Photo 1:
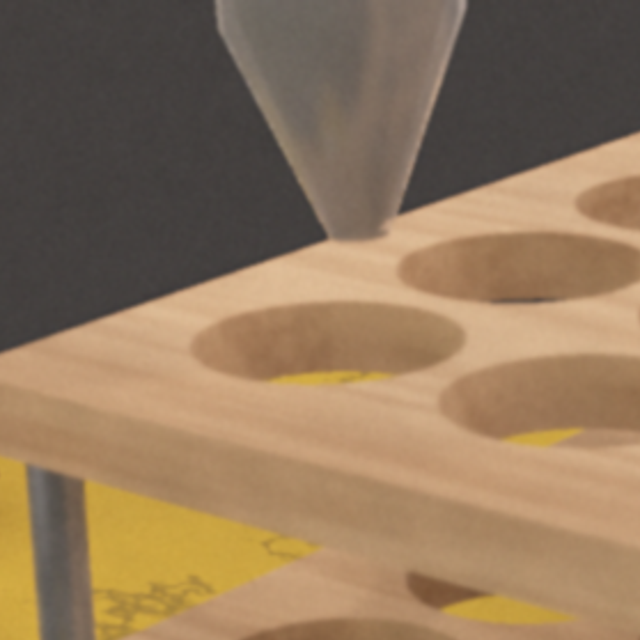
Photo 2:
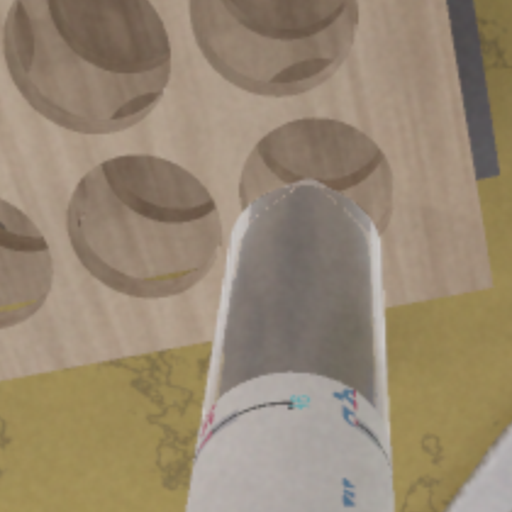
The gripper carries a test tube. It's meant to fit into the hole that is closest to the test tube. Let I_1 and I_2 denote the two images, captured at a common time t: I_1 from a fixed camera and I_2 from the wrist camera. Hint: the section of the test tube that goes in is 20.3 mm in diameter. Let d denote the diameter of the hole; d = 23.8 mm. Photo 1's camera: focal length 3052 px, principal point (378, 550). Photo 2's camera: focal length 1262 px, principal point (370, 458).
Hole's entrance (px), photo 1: (328, 341)
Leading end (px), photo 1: (359, 235)
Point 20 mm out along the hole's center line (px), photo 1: (318, 111)
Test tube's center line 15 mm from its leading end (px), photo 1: (345, 56)
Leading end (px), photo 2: (308, 195)
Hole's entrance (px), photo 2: (317, 194)
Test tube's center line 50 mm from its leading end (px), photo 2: (297, 389)
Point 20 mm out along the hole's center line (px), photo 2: (313, 248)
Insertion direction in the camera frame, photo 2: [-0.01, -0.55, 0.84]
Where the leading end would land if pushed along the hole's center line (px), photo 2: (310, 170)
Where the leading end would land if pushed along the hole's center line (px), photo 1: (364, 348)
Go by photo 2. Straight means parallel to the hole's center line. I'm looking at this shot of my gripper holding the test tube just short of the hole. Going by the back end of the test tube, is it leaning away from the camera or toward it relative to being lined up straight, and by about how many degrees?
Away from the camera, 4°
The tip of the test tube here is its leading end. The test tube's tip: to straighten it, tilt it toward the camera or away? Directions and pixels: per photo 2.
Away, by 4°.
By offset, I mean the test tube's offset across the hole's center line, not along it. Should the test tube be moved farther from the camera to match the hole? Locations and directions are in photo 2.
Yes
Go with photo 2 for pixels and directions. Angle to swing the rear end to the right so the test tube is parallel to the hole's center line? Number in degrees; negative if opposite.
-1
